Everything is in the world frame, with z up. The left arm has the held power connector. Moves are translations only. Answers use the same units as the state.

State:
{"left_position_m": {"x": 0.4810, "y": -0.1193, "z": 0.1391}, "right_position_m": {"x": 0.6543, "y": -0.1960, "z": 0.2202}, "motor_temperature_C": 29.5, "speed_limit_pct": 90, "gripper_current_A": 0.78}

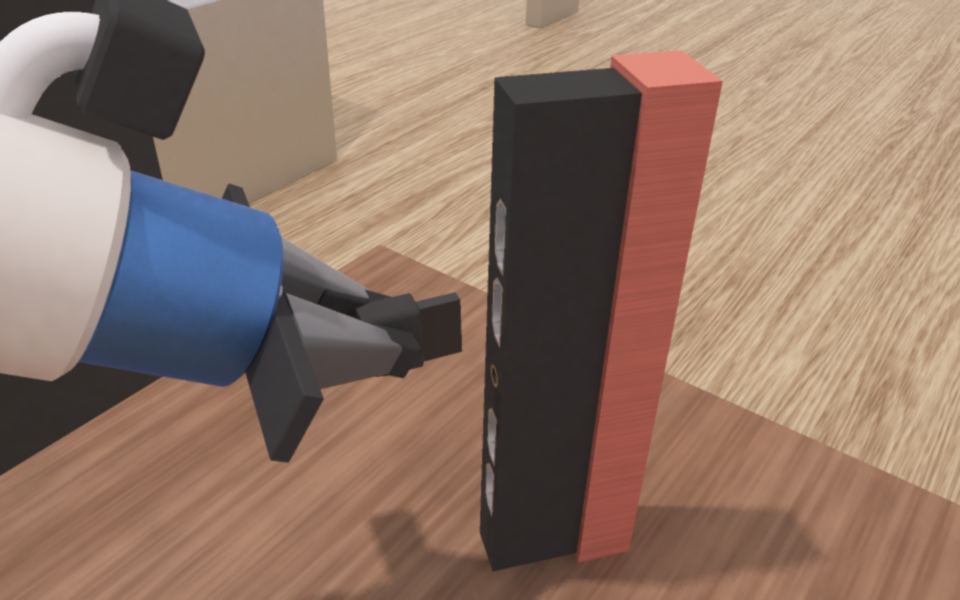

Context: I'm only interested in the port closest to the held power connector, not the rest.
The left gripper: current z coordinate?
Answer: 0.1391 m

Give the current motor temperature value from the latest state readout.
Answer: 29.5 C

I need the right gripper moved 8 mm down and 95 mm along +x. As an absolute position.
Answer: {"x": 0.7493, "y": -0.1960, "z": 0.2122}
